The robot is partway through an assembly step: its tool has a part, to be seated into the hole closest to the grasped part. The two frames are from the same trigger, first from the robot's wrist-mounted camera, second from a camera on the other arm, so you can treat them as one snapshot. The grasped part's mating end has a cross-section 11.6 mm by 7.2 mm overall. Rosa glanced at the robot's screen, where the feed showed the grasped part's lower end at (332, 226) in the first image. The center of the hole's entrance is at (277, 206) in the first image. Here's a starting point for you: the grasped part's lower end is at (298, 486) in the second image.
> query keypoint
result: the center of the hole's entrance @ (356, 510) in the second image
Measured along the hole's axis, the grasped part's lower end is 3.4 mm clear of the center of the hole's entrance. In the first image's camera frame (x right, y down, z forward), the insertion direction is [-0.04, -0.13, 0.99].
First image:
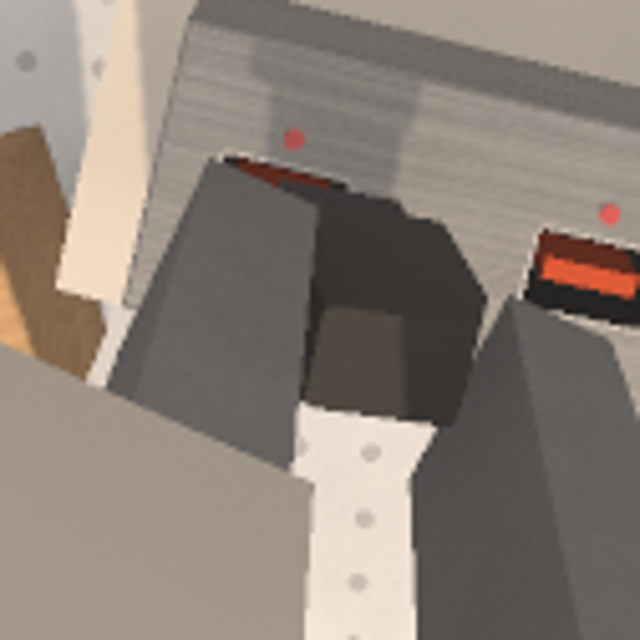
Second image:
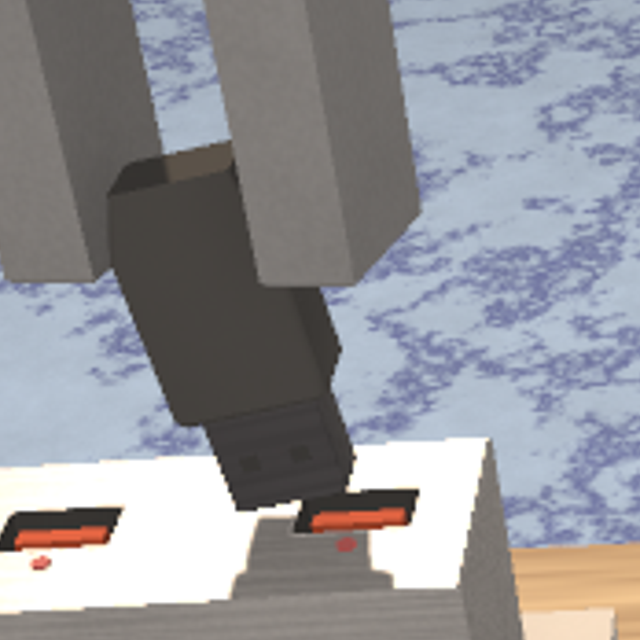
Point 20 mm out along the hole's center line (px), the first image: (268, 264)
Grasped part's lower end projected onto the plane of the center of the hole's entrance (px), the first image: (333, 217)
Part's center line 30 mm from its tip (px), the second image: (193, 211)
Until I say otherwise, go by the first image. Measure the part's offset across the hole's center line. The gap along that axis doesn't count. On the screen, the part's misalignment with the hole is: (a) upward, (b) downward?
(b) downward
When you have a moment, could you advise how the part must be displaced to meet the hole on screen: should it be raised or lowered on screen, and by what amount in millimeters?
Raised, 1.0 mm
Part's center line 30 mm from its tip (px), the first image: (382, 345)
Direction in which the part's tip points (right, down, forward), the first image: [-0.17, -0.18, 0.97]
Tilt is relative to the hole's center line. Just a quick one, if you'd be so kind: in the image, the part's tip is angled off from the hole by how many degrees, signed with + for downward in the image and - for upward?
-3.5°
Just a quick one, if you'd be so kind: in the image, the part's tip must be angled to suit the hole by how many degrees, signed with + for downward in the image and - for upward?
+3.5°
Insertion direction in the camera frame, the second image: [0.08, 0.82, 0.57]
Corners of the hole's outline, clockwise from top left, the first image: (224, 152), (350, 182), (330, 260), (205, 230)
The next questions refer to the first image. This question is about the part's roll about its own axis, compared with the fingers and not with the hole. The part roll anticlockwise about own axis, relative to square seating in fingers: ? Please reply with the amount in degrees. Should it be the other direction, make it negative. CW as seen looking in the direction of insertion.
13.5
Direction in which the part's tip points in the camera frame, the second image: [0.22, 0.81, 0.54]
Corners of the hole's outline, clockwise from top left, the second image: (304, 494), (421, 486), (411, 527), (290, 534)
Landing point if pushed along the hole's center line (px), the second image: (304, 515)
